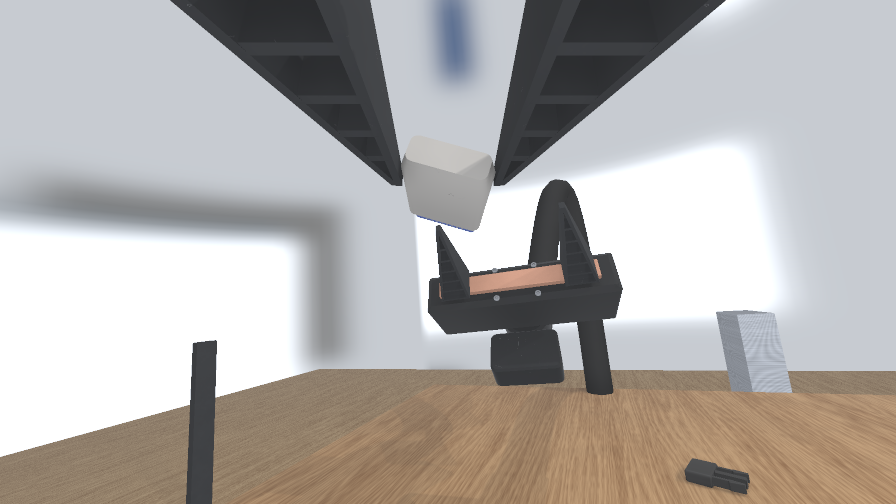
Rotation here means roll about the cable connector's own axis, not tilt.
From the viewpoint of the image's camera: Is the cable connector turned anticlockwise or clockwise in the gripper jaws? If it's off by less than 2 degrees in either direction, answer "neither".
clockwise
